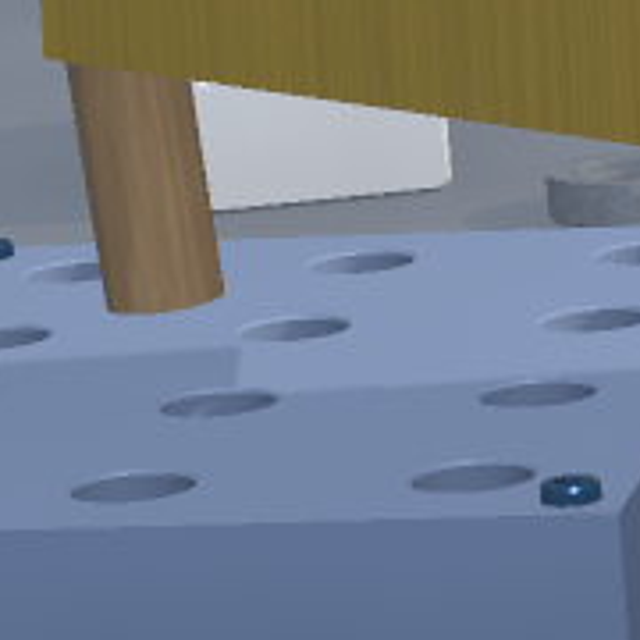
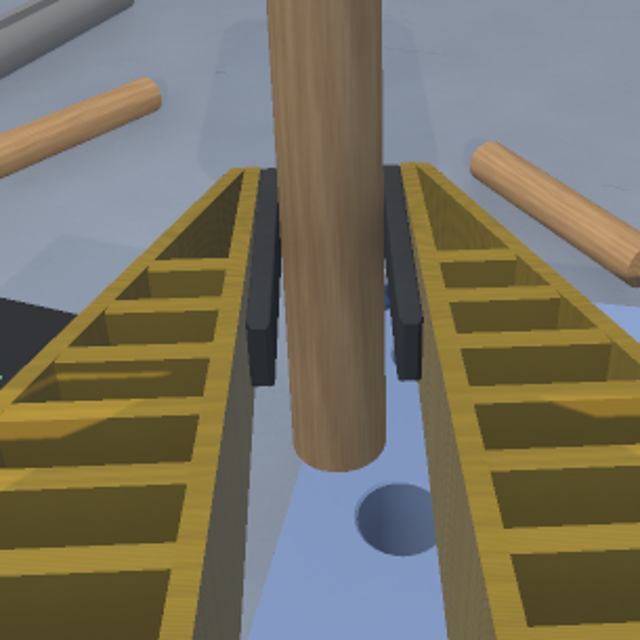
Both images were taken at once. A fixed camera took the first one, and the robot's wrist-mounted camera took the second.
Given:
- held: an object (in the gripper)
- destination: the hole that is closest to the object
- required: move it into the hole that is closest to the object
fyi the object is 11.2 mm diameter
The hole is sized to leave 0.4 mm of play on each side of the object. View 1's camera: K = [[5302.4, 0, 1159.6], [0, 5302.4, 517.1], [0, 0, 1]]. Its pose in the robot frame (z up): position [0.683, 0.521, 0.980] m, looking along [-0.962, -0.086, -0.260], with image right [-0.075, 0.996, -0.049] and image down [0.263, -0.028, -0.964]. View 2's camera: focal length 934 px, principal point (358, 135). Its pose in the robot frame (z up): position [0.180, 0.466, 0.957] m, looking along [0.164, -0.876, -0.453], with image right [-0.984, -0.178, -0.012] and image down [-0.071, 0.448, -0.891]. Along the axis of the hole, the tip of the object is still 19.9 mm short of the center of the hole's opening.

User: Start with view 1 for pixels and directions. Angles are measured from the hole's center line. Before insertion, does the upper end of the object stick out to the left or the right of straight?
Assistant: left

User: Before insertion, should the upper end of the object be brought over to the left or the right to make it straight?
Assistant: right

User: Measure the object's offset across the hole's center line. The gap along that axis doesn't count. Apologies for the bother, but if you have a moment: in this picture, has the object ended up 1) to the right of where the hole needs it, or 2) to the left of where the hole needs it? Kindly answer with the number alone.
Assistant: 1

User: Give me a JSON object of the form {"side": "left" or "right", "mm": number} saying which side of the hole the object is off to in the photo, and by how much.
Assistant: {"side": "right", "mm": 4.9}

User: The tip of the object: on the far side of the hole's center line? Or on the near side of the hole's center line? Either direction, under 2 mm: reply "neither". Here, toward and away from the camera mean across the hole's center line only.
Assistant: Near side

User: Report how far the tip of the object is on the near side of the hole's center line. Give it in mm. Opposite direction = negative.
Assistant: 8.4

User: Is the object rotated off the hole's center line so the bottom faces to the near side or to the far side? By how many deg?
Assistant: 0.1 degrees to the far side

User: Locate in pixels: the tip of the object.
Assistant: (165, 299)

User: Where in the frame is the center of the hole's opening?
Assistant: (133, 485)

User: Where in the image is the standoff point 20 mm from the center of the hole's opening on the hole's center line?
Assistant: (112, 285)

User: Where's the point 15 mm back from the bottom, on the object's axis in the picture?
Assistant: (140, 146)

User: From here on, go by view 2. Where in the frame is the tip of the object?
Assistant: (339, 438)

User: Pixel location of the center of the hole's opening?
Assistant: (401, 516)

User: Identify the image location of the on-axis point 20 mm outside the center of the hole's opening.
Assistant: (402, 404)

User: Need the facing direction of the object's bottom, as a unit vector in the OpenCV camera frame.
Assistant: [0.02, 0.92, 0.40]

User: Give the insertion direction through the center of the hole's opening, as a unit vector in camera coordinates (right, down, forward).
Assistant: [0.01, 0.89, 0.45]

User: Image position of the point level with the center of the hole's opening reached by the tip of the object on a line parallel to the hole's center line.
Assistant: (342, 552)

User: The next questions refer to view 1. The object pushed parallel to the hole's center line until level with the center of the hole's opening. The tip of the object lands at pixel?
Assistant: (186, 501)
